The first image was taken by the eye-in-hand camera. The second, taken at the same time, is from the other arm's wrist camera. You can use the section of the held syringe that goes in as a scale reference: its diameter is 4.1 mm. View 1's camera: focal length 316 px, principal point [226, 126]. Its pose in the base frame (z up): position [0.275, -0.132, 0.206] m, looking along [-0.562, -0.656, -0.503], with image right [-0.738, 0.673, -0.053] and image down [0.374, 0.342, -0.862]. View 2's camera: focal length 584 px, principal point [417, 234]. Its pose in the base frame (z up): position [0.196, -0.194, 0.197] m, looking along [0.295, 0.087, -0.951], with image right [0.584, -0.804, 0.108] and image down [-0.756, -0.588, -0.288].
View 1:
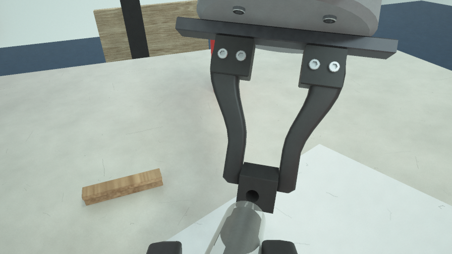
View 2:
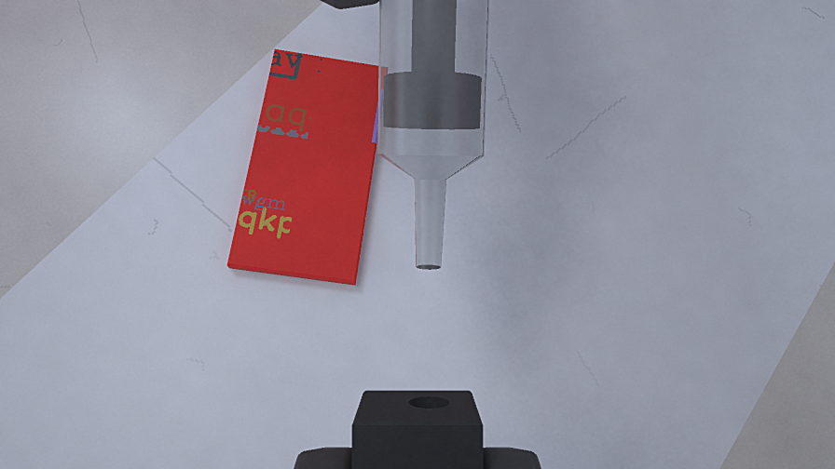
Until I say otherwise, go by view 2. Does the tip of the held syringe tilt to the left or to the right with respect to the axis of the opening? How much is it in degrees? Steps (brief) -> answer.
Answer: Tip at [428, 267]
30 mm back along its center line: [434, 23]
If it were straight, that would be at [428, 33]
The difference has a component of 5.5 px to the right
At about 8.04 px/mm, that's 5.5 / 8.04 = 0.7 mm
Its tail end leans asin(0.7 / 30) = 1° that way, so its tip points to the left
=> 1 degree left
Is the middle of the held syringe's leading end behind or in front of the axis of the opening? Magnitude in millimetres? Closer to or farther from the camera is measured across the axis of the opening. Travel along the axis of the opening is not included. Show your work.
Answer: View 2: tip at [428, 267], opening at [429, 402]
View 1: tip at [249, 205], opening at [252, 196]
Let g be the gap along the axis, d the offset away from view 2's camera, and s the offset to the right in view 2
s ≈ -0.1 mm
In view 2 it looks 16.7 mm out along the axis: 0.96 g + 0.28 d = 16.7
In view 1 it looks 3.5 mm out along the axis: 0.45 g + 0.89 d + 0.04 s = 3.5
Solving: g = 19.1 mm, d = -5.7 mm
=> 5.7 mm in front
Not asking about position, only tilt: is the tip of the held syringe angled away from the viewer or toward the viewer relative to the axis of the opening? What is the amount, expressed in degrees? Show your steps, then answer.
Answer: If it were straight, the held syringe would be seen about 87° from end-on
It's seen about 79° from end-on
Its tail end leans 87 - 79 = 8° toward the viewer, so its tip points away from the viewer
=> 8 degrees away
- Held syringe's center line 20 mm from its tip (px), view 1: [242, 228]
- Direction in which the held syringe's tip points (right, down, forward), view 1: [0.18, -0.09, 0.98]
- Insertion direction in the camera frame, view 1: [0.18, -0.23, 0.96]
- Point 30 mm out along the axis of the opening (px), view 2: [429, 184]
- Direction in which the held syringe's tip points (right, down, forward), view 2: [-0.02, 0.99, 0.14]
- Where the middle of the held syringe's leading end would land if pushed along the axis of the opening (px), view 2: [428, 414]
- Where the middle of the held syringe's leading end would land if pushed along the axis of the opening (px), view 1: [254, 184]
